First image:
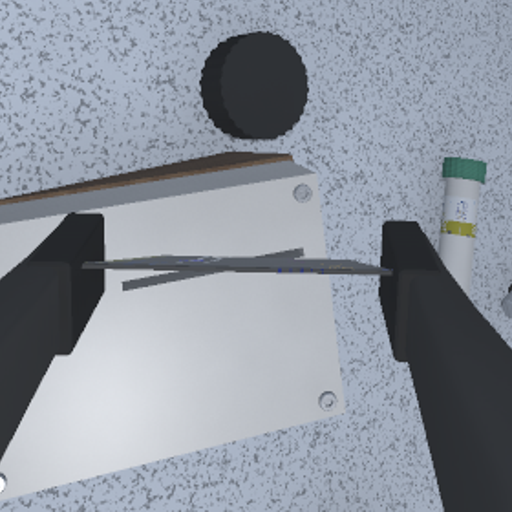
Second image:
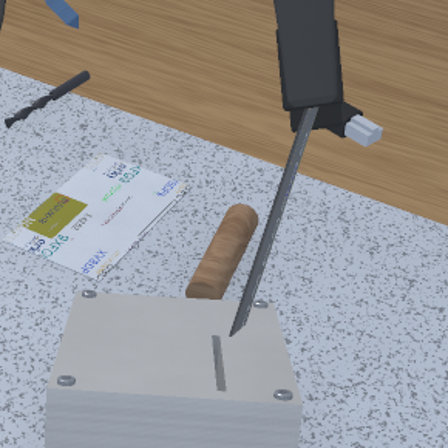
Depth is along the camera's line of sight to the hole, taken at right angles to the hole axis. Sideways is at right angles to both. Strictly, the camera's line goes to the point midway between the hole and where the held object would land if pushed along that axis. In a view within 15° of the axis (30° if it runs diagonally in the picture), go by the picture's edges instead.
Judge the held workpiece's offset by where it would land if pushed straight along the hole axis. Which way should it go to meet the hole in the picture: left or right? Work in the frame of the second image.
Left
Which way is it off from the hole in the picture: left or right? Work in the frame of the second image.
Right
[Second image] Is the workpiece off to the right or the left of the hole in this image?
The right
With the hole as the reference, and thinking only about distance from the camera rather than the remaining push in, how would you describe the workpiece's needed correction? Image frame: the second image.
Further from the camera
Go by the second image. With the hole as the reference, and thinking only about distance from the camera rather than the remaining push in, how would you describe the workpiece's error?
Closer to the camera than the target
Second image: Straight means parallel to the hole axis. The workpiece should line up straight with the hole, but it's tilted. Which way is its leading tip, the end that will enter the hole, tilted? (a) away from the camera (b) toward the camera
b
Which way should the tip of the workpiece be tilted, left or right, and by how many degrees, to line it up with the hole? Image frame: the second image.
Right, 13 degrees
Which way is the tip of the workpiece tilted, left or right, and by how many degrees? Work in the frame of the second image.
Left, 13 degrees
